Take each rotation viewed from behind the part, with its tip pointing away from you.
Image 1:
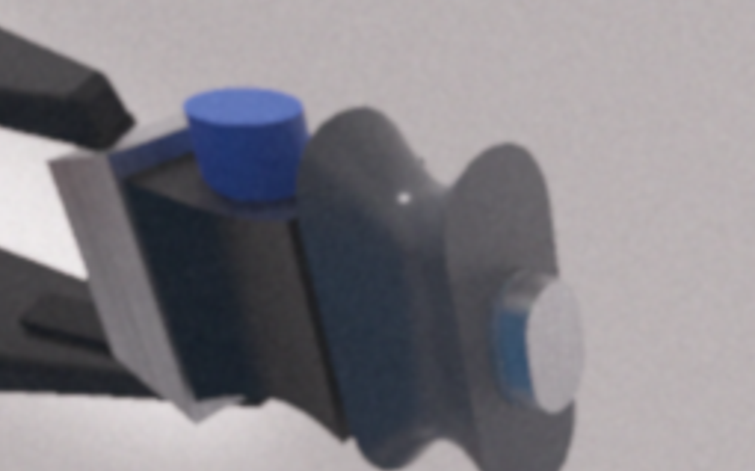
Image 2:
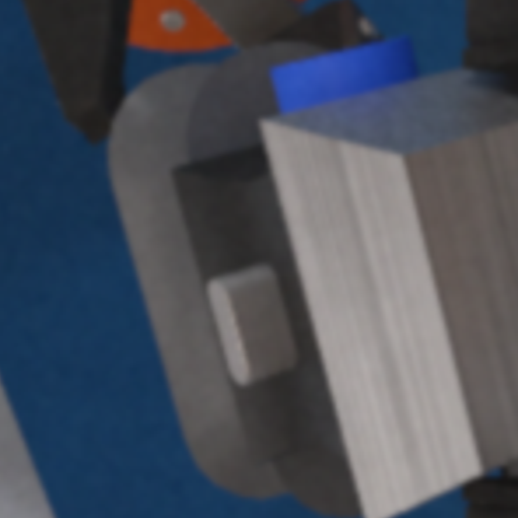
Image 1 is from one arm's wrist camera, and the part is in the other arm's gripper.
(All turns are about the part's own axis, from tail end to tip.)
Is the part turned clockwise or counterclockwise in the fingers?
Counterclockwise

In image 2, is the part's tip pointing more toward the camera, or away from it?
Away
